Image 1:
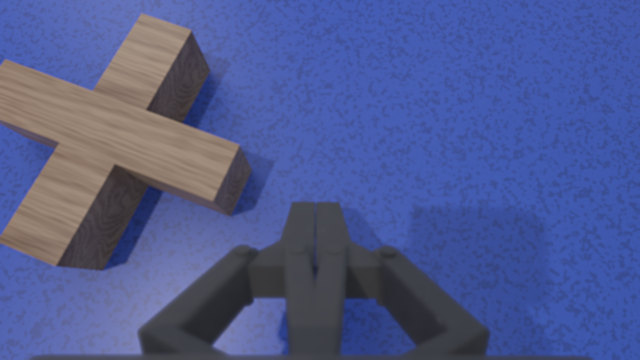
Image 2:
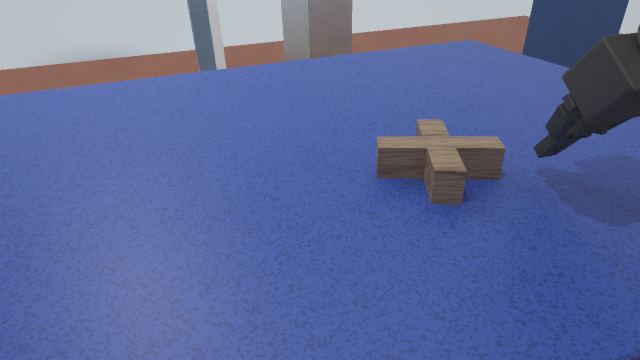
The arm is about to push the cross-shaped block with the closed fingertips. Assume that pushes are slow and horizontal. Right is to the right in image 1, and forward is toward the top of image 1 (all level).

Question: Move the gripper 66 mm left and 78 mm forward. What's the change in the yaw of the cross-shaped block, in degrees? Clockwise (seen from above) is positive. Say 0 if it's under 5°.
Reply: -48

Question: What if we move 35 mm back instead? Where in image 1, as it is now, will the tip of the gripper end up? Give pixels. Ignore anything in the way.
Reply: (315, 310)

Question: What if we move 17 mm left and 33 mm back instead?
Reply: (268, 306)

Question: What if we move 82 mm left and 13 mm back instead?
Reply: (95, 249)
